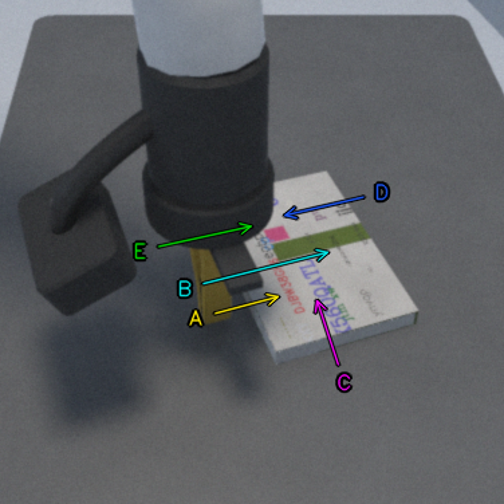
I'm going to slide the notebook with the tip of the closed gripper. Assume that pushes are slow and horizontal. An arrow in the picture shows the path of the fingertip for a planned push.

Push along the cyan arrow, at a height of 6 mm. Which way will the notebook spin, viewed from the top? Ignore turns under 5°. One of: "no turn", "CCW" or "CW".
no turn
